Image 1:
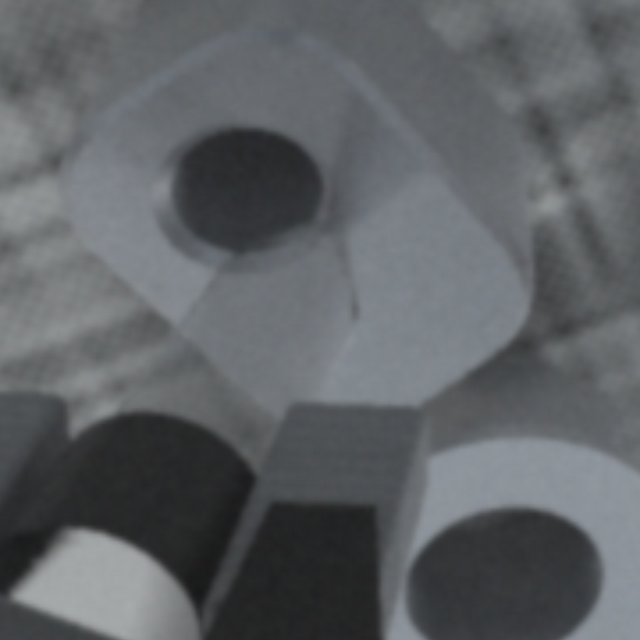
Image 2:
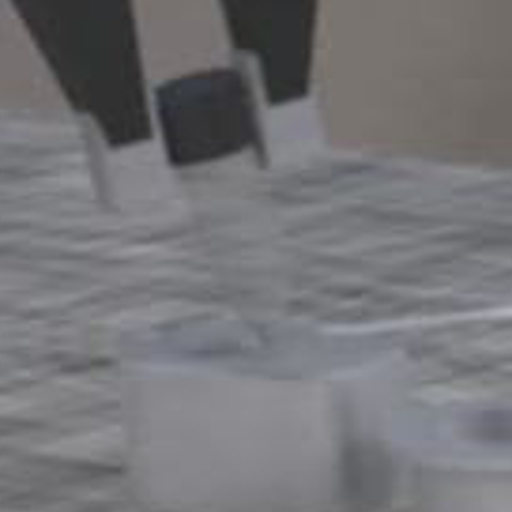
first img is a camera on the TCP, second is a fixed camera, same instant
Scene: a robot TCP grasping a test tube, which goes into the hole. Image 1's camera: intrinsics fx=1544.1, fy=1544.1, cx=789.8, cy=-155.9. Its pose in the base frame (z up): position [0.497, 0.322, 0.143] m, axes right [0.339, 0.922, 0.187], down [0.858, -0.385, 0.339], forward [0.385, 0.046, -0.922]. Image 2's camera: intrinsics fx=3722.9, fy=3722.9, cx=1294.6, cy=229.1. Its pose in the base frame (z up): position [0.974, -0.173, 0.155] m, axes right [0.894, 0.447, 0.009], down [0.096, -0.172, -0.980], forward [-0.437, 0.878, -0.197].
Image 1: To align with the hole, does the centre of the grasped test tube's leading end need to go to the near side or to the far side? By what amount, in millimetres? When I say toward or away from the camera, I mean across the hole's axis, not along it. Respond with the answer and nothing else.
1.7 mm to the near side
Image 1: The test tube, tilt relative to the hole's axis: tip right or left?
right
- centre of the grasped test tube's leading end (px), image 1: (333, 230)
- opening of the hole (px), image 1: (245, 199)
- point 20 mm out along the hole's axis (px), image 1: (210, 341)
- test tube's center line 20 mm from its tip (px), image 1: (242, 373)
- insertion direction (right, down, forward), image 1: [-0.19, -0.34, 0.92]
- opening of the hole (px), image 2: (221, 347)
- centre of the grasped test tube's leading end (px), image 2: (274, 341)
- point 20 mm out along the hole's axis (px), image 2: (215, 225)
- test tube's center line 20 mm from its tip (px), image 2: (237, 227)
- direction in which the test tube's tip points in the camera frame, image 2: [0.20, 0.92, 0.35]
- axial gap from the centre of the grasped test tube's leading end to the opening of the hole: 0.6 mm
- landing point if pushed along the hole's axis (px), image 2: (274, 344)
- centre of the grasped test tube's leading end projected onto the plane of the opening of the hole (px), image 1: (333, 226)
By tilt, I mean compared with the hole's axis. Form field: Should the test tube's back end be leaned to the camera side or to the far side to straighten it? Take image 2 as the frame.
The back end should be leaned 6° to the far side.
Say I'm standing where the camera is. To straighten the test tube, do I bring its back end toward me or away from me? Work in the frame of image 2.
Away
